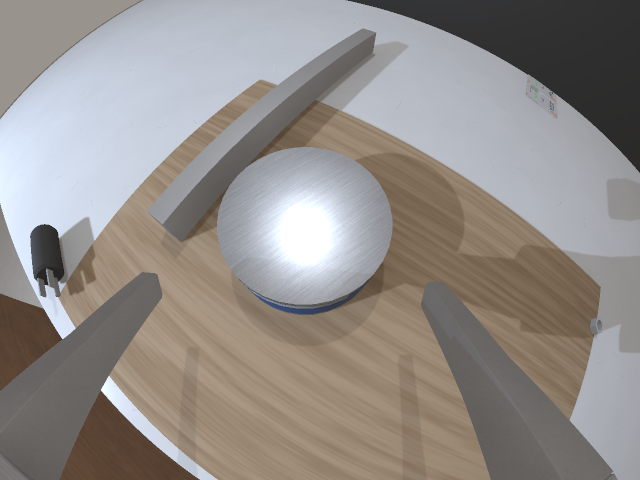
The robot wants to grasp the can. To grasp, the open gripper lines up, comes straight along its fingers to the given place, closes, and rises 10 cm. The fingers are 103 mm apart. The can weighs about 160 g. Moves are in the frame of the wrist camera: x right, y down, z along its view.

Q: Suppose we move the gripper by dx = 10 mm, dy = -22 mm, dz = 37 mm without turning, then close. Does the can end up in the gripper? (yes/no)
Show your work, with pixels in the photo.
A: Open fingertips: (213, 230) and (415, 235)
Their height above the table: 27 mm
Way in: clear.
The fingers overlap it by 17 mm from their tips.
Width at the pads: 84 mm
Once gripped, the pads press on it about 5° from head-on.
Weight: about 160 g
Center of mass: (304, 229)
The pads can hold that.
Answer: yes

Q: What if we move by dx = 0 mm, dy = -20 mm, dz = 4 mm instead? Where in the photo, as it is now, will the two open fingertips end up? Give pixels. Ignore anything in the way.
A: (163, 234) and (421, 240)

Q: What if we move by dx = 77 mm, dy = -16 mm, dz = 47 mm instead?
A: (345, 243) and (505, 247)

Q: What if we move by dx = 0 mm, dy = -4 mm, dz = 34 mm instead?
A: (194, 267) and (399, 273)

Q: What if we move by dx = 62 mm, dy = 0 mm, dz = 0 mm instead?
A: (313, 290) and (538, 283)

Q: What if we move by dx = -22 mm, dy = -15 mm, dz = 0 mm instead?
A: (120, 247) and (368, 255)

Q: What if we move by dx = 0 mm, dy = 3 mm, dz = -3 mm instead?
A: (157, 293) and (425, 303)

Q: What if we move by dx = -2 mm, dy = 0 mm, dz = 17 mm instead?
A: (175, 278) and (404, 286)
